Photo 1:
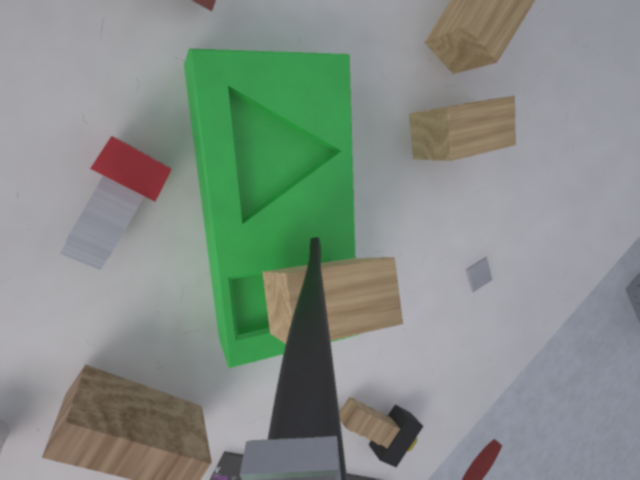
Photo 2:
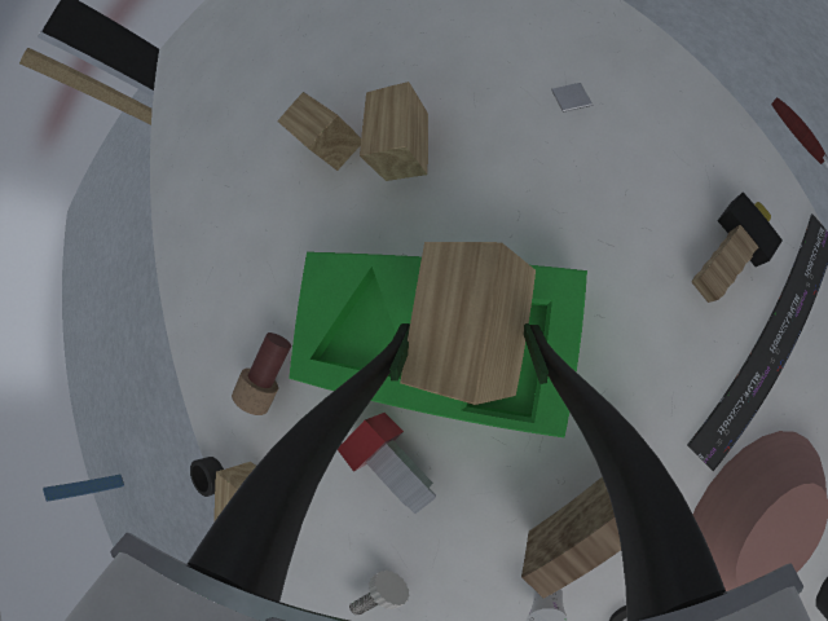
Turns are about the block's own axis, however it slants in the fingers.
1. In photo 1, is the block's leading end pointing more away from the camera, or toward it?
Away

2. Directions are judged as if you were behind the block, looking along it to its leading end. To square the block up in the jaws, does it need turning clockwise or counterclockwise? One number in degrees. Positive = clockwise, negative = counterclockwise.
-10

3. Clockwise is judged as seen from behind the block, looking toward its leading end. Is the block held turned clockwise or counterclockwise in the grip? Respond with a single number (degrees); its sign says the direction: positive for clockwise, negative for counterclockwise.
10

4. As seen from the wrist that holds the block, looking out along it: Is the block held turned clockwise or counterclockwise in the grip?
Clockwise

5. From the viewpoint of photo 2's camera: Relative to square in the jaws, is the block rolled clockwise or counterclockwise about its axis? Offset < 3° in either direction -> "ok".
Clockwise

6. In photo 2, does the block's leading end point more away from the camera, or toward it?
Away
